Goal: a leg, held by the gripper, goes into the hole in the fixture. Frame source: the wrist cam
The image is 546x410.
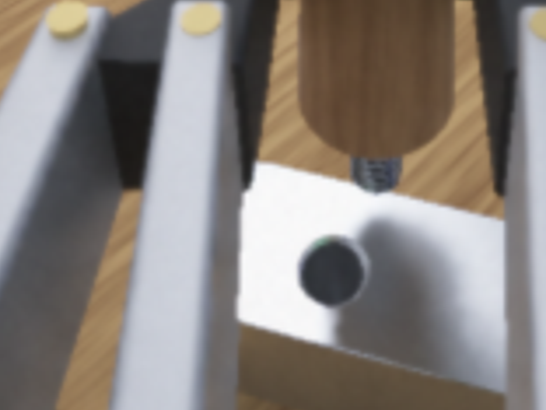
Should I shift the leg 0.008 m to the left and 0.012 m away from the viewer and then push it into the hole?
No. That move goes the wrong way. Swing the leg's tail end 2° toward the viewer, pivoting on its bottom. Move the leg 0.008 m to the left and 0.012 m toward the viewer. Then push it straight in.
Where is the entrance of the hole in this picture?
(332, 269)
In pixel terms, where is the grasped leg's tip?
(375, 173)
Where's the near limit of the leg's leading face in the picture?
(377, 196)
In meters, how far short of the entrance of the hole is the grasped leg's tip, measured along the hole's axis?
0.011 m
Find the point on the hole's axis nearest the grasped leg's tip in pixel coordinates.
(330, 235)
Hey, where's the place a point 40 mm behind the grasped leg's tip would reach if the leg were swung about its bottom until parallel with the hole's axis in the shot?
(375, 24)
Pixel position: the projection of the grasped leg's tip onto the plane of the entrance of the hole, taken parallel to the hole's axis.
(376, 207)
